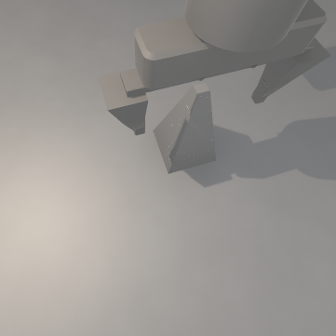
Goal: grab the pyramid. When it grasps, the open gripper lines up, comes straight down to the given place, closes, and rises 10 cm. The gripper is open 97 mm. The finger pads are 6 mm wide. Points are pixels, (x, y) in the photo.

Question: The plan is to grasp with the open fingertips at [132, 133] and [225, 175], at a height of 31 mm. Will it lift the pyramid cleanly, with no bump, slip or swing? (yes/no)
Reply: no
